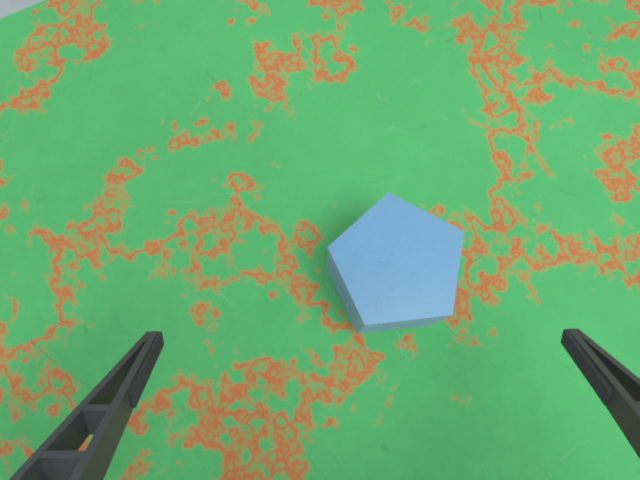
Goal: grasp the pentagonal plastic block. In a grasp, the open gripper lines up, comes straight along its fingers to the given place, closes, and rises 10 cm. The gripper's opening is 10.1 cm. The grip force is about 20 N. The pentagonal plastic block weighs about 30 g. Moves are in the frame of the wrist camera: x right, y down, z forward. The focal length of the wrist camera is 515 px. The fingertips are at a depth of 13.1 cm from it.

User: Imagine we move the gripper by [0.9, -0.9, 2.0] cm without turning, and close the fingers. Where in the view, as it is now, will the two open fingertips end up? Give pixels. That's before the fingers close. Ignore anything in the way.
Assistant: [215, 293] and [560, 291]

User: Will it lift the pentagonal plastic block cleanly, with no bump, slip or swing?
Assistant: Yes.
